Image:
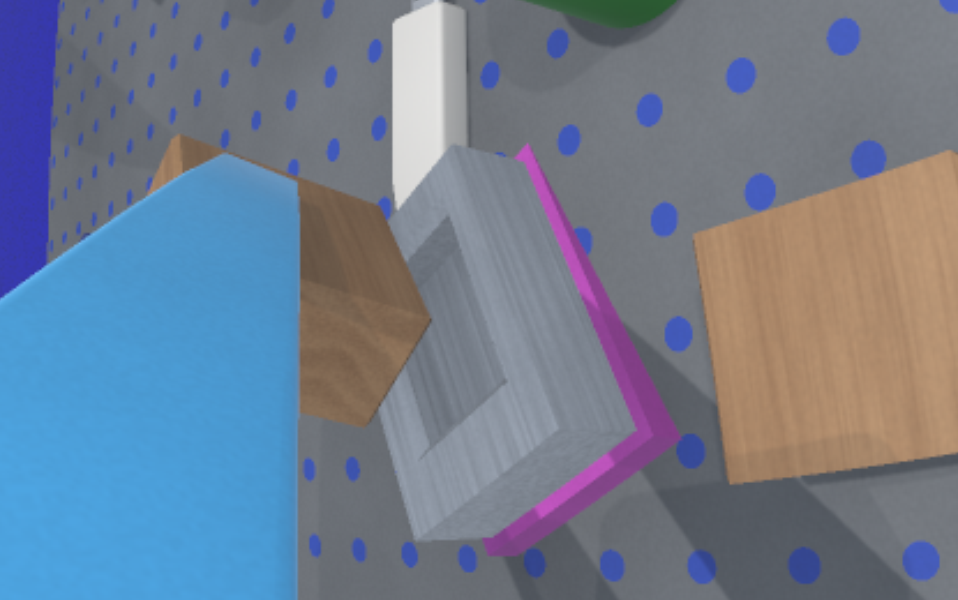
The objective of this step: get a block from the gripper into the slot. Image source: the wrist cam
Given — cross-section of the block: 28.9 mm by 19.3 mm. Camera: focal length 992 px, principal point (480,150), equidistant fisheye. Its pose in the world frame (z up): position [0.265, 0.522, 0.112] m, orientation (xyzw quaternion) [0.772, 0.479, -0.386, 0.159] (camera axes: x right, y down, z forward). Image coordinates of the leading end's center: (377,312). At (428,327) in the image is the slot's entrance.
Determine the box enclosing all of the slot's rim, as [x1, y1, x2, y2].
[373, 211, 494, 445]
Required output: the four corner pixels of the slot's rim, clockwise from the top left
(438,211), (494,376), (419,445), (373,286)
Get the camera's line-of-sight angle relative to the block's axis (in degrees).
65
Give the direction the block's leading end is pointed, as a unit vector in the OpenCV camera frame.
[0.82, 0.33, 0.47]
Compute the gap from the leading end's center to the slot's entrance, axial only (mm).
12
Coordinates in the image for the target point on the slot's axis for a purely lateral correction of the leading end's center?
(362,319)
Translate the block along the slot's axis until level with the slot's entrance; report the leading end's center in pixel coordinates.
(444,321)
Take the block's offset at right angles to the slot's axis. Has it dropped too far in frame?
No
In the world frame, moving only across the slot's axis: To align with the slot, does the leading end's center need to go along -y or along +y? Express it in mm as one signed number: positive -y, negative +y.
4
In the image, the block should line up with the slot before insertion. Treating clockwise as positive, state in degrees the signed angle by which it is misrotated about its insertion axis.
-18°
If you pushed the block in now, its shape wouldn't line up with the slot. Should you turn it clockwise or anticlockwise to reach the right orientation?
Turn it clockwise.
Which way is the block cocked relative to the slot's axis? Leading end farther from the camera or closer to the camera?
Closer
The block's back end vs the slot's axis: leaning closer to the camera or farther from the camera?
Farther
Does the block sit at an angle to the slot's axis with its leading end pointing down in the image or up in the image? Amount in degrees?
8° down
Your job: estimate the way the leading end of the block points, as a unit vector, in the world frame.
[0.28, 0.06, -0.96]
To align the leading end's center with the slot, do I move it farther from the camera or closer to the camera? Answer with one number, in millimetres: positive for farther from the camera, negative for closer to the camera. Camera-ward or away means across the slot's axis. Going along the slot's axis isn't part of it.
4
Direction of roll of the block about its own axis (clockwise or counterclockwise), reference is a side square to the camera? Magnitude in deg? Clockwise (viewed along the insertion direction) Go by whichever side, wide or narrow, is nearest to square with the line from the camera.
30° clockwise
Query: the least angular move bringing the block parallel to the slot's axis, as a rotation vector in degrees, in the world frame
[-2, 10, 0]
